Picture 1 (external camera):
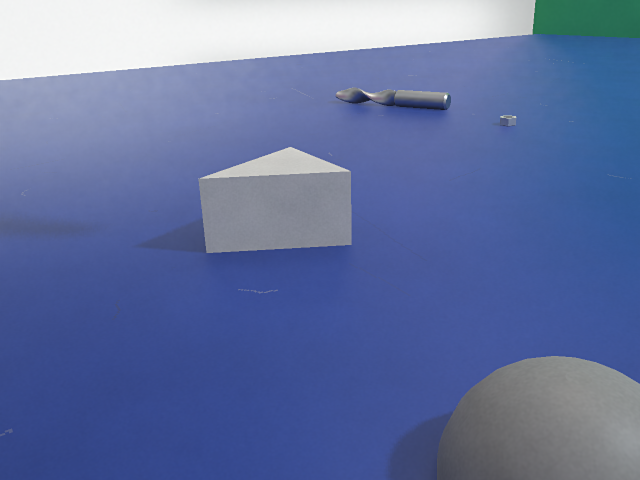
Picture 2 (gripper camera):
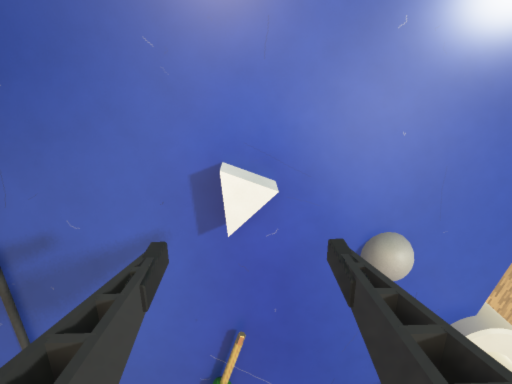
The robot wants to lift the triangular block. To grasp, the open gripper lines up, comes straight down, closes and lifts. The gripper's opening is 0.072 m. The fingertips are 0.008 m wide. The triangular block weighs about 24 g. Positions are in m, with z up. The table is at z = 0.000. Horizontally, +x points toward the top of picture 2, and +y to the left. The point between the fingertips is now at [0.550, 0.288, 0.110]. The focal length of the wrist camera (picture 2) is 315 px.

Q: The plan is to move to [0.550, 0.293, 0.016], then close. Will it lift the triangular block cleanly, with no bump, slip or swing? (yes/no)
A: yes

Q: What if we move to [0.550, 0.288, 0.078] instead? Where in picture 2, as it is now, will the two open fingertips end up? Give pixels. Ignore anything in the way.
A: [180, 223] and [311, 221]

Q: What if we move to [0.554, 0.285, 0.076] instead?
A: [187, 214] and [318, 212]
